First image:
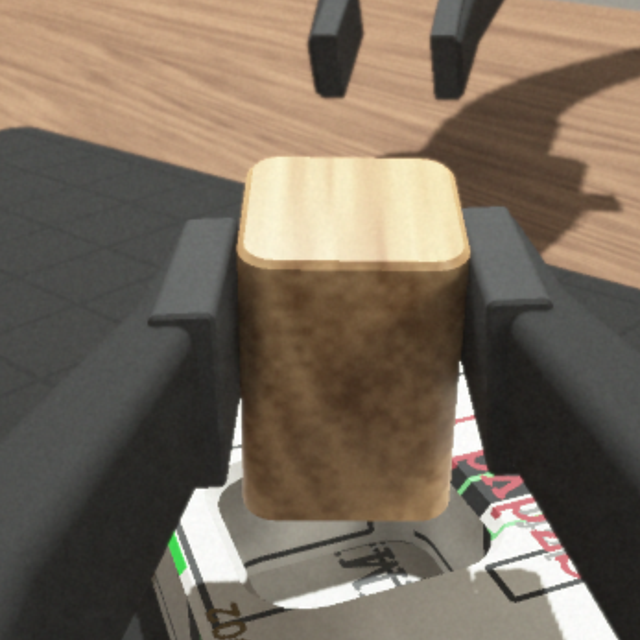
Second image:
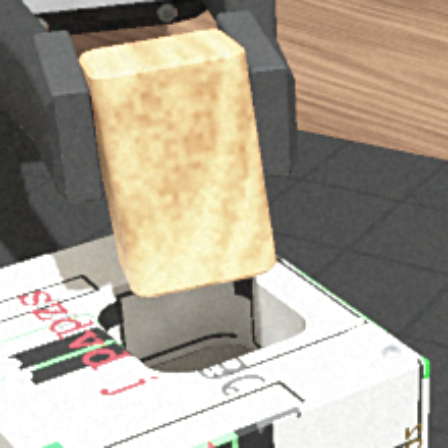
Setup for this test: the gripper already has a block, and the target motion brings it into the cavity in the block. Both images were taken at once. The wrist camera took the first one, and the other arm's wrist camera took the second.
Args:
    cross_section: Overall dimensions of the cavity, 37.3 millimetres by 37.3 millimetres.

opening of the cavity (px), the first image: (349, 507)
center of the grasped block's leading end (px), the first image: (345, 452)
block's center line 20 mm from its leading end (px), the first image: (348, 346)
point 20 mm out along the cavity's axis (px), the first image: (344, 392)
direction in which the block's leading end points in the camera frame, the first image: [-0.03, 0.89, 0.45]
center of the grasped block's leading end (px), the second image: (197, 266)
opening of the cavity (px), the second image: (200, 312)
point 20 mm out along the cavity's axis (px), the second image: (192, 225)
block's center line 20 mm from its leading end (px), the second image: (180, 170)
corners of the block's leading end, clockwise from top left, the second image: (122, 260), (249, 235), (276, 271), (139, 299)
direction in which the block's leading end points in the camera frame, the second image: [0.13, 0.86, 0.49]
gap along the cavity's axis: 10.3 mm
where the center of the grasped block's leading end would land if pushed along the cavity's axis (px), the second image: (201, 309)
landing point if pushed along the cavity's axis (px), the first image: (347, 511)
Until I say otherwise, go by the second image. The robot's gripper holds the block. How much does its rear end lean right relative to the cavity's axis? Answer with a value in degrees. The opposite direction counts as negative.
-5
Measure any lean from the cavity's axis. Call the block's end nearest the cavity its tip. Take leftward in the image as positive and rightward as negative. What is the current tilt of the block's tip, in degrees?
-5°
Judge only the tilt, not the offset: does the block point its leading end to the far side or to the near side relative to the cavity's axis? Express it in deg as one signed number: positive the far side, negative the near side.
-10
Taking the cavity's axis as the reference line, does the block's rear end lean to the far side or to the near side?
far side
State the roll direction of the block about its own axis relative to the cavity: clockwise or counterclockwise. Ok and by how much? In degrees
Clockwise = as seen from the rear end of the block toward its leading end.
19° clockwise
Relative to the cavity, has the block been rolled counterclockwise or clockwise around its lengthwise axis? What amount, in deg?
19° clockwise
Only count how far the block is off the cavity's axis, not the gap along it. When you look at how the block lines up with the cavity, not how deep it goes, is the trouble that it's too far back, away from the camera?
Yes
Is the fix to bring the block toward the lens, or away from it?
Toward the lens, 1.1 mm.
